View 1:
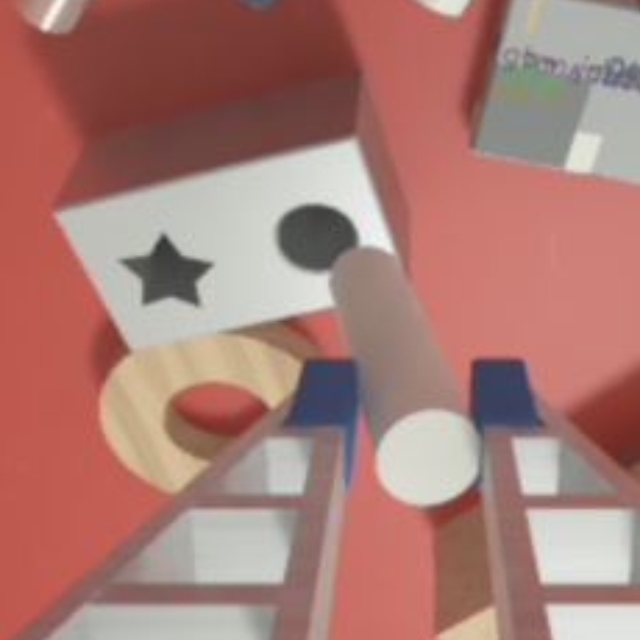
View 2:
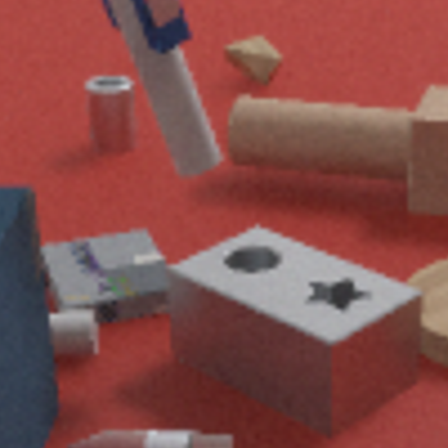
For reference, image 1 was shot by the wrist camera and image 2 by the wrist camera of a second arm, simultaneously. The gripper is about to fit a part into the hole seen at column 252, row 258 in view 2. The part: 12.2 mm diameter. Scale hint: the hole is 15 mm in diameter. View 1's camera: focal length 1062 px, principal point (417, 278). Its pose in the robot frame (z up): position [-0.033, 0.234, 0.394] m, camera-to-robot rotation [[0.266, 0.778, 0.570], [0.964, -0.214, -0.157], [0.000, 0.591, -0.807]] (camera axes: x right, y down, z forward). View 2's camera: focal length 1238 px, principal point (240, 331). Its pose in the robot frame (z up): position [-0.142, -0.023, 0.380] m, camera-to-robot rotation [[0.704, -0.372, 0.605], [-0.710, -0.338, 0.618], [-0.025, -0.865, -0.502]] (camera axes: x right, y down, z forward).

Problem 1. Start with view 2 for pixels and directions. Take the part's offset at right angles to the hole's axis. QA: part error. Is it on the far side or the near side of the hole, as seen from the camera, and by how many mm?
Far side, 4.9 mm
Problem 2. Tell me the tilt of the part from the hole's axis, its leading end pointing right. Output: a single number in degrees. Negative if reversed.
17.9
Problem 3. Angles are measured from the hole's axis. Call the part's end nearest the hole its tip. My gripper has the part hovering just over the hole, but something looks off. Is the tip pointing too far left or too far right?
Too far right.
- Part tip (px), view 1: (366, 280)
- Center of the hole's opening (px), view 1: (316, 240)
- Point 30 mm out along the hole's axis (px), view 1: (302, 343)
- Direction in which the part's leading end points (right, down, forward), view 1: [-0.17, -0.36, 0.92]
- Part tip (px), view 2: (199, 165)
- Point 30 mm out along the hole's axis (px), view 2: (249, 153)
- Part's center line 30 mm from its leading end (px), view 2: (158, 59)
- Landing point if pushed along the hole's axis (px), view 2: (203, 252)
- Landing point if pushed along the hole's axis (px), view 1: (371, 198)
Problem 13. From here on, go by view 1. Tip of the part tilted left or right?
Left
